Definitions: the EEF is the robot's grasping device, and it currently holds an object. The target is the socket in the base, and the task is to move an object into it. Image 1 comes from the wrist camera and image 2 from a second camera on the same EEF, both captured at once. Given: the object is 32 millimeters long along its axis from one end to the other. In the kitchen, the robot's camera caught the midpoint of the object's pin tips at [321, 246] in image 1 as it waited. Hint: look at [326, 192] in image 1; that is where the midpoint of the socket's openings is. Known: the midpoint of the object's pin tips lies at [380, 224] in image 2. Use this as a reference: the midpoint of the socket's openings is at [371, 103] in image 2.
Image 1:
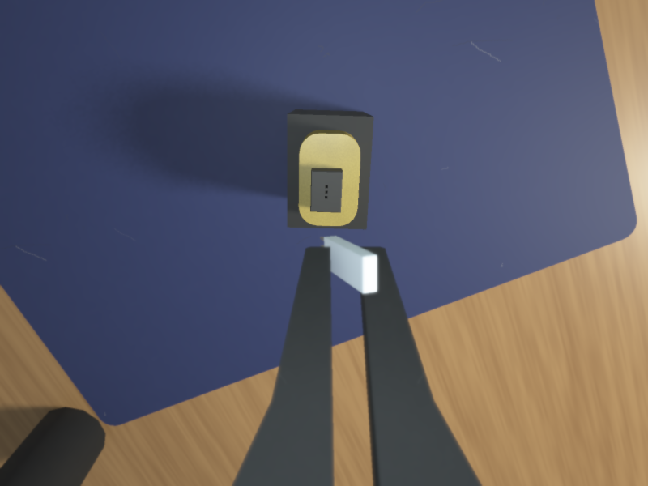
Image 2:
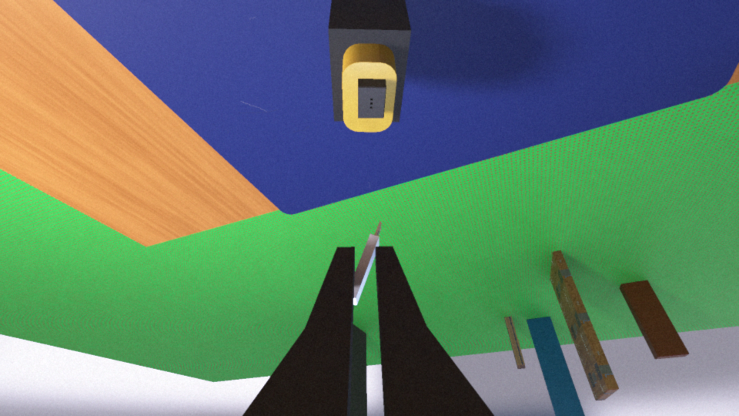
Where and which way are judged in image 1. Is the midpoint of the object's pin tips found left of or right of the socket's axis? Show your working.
Tip at [321, 246], socket at [326, 192]
Gap along the axis ≈ 77.3 mm
Pushed straight in, it lands at [322, 190]
Its miss has a component of 3.9 px left
Scale that way ≈ 2.15 px/mm
Offset = 3.9 / 2.15 = 1.8 mm
Final answer: Left

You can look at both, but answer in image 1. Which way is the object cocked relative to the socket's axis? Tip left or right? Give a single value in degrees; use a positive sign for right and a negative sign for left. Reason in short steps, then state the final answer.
Tip at [321, 246]
30 mm back along its center line: [367, 272]
If it were straight, that would be at [320, 290]
The difference has a component of 46.5 px right
At about 4.36 px/mm, that's 46.5 / 4.36 = 10.7 mm
Its rear end leans asin(10.7 / 30) = 21° that way, so its tip points left
Final answer: -21

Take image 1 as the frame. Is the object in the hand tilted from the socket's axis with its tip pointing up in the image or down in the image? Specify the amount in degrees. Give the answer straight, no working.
Down, 7 degrees

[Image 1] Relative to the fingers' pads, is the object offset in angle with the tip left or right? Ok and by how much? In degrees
Left, 21 degrees

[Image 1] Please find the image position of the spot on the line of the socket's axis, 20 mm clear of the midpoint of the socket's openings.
[326, 202]

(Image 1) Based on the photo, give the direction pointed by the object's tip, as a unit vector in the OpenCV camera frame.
[-0.36, -0.20, 0.91]

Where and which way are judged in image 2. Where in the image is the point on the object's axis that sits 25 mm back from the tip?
[358, 283]

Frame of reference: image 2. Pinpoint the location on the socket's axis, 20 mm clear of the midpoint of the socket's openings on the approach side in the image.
[372, 128]

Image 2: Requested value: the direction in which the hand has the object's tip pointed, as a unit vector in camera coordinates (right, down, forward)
[0.34, -0.81, 0.47]

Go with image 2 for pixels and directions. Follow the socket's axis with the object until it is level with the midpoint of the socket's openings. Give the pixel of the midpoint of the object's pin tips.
[374, 105]

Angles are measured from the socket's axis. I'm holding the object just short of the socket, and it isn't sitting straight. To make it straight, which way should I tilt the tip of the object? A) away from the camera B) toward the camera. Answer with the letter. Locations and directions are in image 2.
A

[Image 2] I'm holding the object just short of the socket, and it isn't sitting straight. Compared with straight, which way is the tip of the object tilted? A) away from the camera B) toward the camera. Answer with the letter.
B
